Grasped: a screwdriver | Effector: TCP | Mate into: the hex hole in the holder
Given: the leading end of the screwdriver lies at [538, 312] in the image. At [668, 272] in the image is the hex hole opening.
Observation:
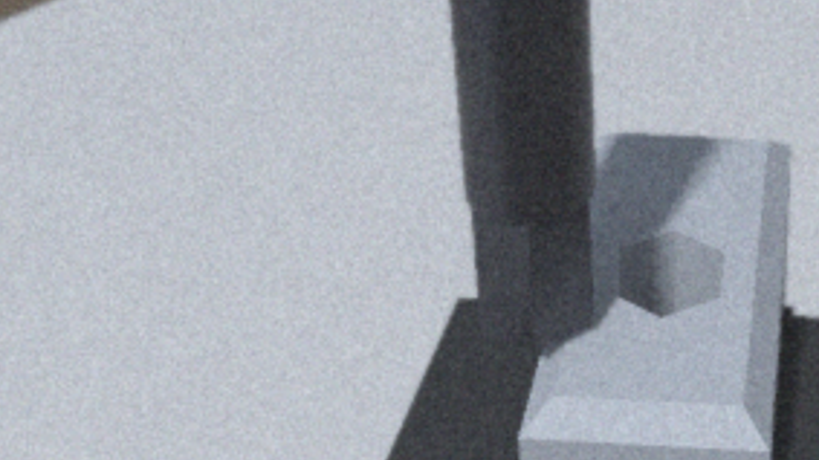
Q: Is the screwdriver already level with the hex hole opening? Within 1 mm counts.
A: Yes
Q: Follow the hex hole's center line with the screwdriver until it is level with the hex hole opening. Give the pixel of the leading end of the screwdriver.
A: [538, 316]
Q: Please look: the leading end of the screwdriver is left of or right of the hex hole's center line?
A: Left
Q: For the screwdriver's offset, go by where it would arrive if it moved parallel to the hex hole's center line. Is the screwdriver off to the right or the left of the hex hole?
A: It's off to the left.
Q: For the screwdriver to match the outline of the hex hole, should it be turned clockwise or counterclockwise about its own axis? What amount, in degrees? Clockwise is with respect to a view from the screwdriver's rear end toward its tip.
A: Clockwise, 9°
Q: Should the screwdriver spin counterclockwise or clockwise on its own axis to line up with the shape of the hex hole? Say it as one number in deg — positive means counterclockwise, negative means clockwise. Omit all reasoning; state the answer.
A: -9
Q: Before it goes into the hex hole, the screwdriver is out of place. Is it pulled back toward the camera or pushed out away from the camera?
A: Pulled back
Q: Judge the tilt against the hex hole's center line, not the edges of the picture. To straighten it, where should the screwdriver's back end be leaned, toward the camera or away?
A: It should be leaned toward the camera.
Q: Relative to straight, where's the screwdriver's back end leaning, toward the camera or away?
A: It's leaning away from the camera.
